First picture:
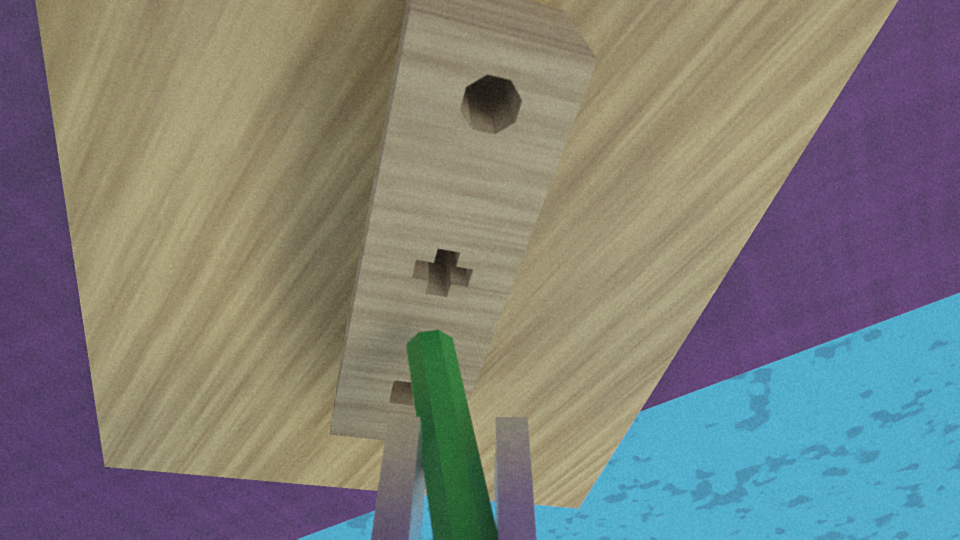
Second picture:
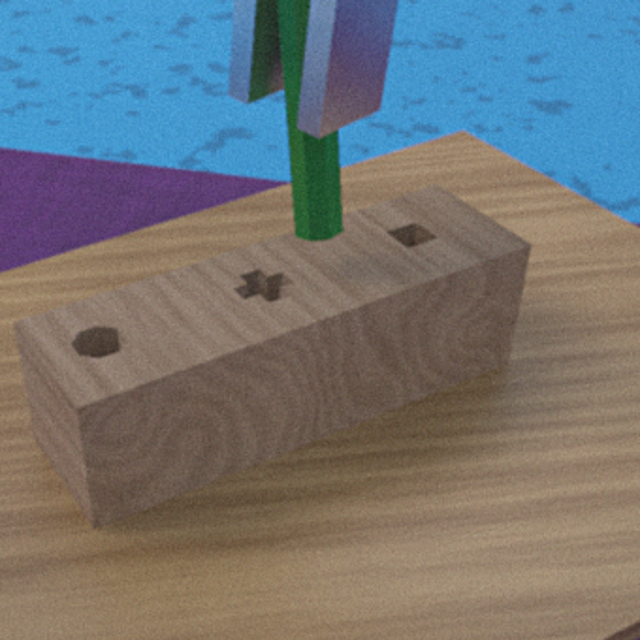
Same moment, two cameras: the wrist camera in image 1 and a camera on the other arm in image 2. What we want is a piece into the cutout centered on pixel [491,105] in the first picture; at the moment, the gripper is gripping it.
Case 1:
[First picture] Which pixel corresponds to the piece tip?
(429, 347)
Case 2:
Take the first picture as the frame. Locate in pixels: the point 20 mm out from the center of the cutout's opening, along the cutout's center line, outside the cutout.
(507, 176)
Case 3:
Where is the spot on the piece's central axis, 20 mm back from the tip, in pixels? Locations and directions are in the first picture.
(448, 447)
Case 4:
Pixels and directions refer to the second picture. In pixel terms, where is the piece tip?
(318, 231)
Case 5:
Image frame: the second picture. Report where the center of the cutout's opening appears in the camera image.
(98, 341)
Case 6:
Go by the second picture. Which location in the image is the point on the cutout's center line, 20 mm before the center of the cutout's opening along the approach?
(84, 224)
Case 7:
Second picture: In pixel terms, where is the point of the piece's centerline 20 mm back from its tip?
(311, 106)
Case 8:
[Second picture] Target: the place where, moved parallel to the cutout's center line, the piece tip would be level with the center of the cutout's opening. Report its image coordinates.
(317, 266)
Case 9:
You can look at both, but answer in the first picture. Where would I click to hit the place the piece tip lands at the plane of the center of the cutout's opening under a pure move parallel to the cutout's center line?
(429, 320)
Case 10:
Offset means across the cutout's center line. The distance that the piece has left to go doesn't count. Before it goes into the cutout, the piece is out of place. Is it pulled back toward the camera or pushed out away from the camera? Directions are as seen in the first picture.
Pushed out
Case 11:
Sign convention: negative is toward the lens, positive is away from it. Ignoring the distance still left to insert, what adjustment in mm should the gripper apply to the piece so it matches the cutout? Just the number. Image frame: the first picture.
-37.5
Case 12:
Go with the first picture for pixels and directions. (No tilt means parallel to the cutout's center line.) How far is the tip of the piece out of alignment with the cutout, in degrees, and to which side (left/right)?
7 degrees, left
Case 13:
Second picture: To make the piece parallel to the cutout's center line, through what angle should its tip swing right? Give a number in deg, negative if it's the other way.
-5
